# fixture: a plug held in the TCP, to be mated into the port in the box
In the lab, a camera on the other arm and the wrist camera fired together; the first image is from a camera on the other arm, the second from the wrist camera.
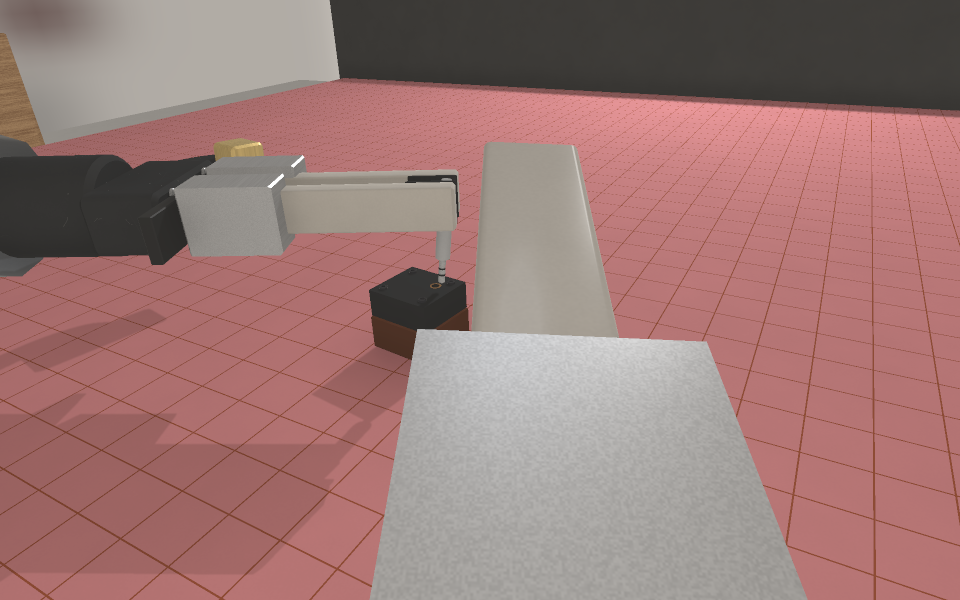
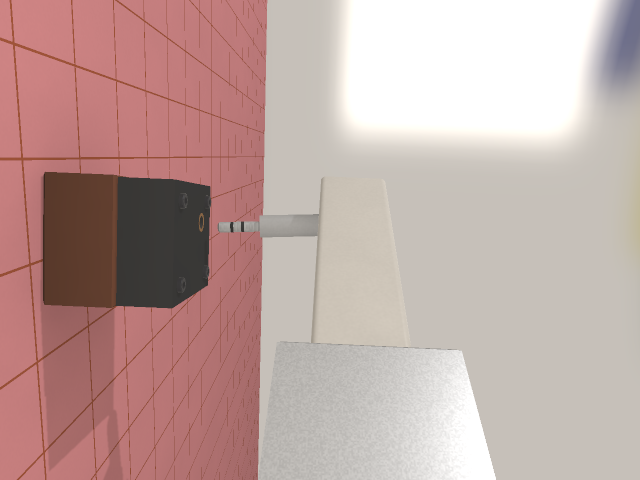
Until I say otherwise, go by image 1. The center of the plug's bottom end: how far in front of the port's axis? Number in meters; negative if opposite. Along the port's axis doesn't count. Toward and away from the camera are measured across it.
0.005

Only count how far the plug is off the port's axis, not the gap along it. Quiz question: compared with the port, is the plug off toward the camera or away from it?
Toward it

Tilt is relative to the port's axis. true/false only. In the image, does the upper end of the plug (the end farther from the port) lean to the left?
false
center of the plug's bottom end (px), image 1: [441, 282]
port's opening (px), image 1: [435, 285]
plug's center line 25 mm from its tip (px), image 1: [443, 237]
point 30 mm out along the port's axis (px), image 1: [431, 232]
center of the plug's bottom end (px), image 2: [218, 227]
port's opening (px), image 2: [201, 222]
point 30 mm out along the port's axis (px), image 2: [293, 226]
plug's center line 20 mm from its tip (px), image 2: [277, 226]
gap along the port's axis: 0.004 m
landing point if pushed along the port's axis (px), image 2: [205, 226]
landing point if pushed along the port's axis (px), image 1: [441, 289]

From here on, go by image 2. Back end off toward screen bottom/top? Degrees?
Toward screen top, 4°

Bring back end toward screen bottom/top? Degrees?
Toward screen bottom, 4°

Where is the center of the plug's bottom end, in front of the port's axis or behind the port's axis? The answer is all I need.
behind

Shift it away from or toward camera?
Toward
